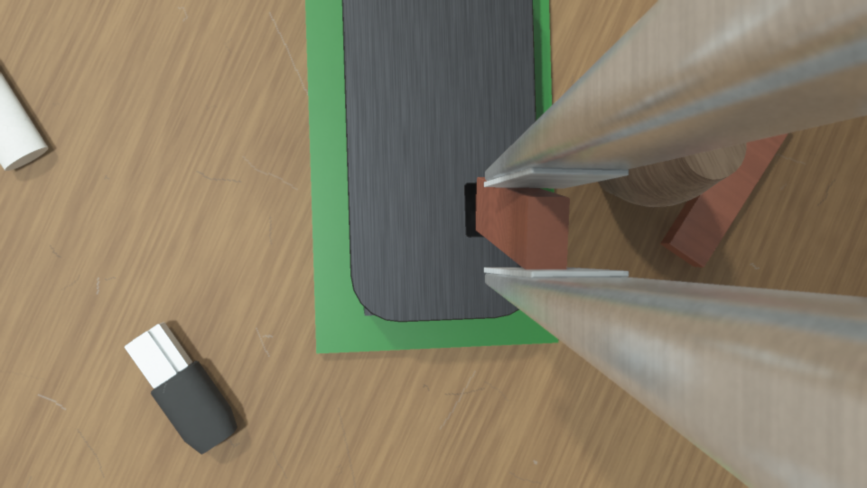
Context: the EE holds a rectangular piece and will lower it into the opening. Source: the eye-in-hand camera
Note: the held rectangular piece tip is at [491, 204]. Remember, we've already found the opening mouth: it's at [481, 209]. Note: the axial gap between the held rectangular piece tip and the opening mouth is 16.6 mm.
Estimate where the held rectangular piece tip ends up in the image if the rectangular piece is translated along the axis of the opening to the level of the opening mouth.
[480, 207]
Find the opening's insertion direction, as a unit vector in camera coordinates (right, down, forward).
[-0.10, -0.01, 0.99]
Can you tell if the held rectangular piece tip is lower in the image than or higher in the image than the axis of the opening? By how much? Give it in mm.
higher, 1 mm
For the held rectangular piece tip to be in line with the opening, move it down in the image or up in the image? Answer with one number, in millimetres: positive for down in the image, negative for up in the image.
+1
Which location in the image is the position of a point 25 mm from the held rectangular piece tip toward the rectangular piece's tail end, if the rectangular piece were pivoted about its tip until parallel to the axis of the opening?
[511, 198]
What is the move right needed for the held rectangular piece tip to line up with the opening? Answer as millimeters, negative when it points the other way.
0
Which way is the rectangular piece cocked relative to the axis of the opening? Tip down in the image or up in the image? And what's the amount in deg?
up, 8 degrees
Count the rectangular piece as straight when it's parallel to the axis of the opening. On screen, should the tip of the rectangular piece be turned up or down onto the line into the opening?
down
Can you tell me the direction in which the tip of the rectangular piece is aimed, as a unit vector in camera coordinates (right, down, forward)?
[-0.11, -0.16, 0.98]
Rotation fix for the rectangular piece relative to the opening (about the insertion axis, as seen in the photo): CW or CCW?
CCW
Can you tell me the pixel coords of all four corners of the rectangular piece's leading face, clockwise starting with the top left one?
[477, 176], [507, 177], [505, 230], [475, 230]
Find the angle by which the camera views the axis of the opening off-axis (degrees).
10 degrees
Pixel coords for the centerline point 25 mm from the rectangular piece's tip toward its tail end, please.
[512, 215]
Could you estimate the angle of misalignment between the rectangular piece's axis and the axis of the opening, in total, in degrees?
8 degrees
